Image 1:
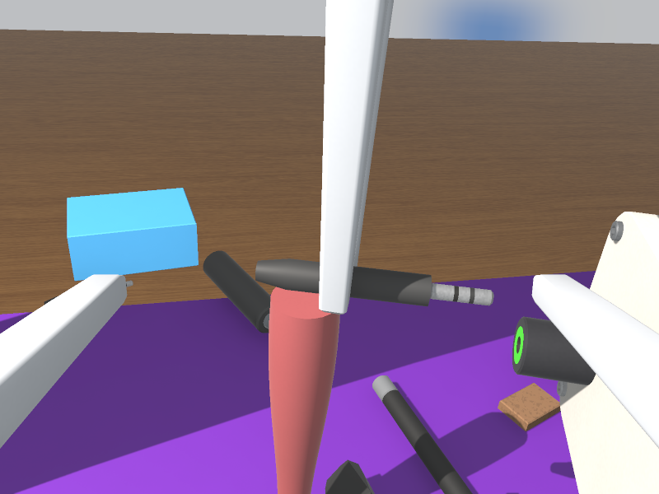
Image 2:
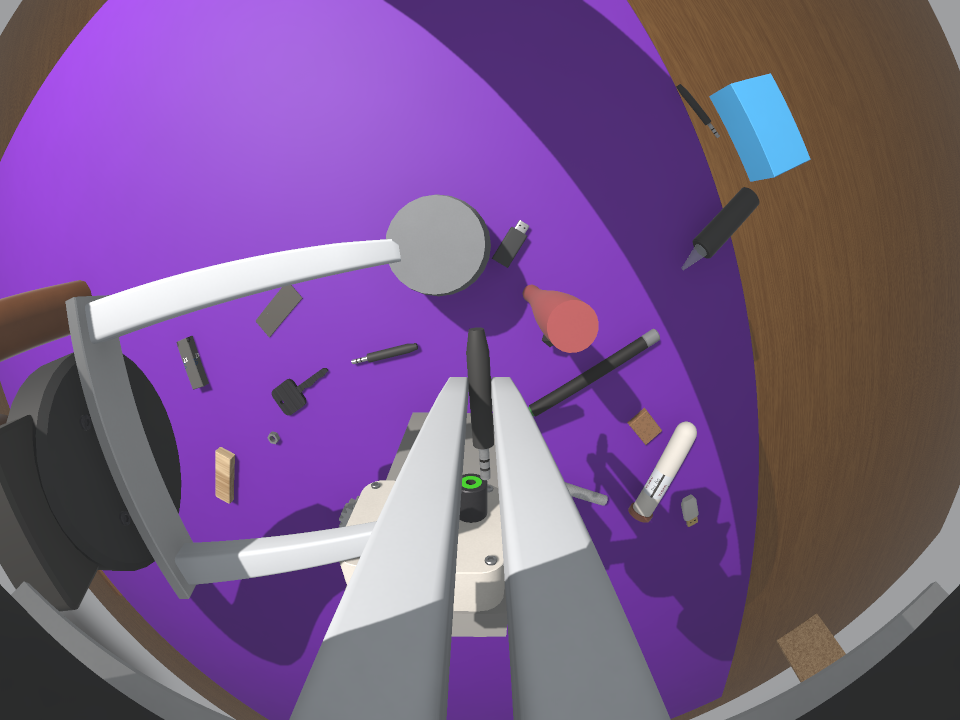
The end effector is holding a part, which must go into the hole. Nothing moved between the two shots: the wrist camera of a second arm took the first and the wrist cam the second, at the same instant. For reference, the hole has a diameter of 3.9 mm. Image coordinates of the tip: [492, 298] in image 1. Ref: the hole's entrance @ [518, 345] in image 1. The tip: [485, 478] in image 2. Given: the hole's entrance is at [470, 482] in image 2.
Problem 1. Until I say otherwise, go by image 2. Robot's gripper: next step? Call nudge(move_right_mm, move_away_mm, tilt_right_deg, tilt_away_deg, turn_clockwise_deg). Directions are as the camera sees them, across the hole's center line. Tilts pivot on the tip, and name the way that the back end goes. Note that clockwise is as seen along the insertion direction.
nudge(-5.4, 7.6, 3, 0, 0)
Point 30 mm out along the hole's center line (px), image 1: [382, 324]
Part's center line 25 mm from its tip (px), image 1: [379, 284]
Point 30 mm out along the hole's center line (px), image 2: [469, 409]
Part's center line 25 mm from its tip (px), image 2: [481, 414]
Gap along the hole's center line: 6.8 mm
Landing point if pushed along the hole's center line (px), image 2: [485, 494]
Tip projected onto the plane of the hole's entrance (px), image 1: [523, 302]
